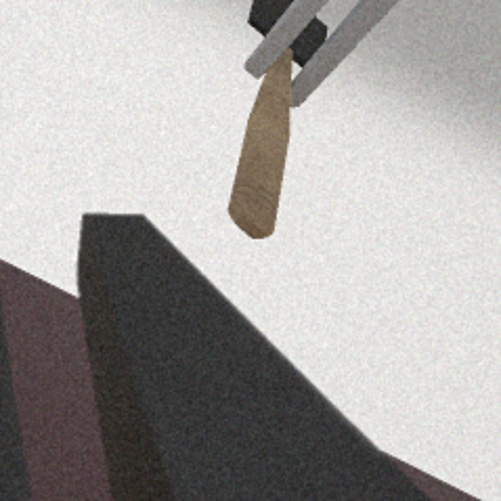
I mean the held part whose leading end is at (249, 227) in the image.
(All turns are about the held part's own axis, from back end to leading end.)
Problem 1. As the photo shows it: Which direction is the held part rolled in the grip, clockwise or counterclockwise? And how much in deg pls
0°

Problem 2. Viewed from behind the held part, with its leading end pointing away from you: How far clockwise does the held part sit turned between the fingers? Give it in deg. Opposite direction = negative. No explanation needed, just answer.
0
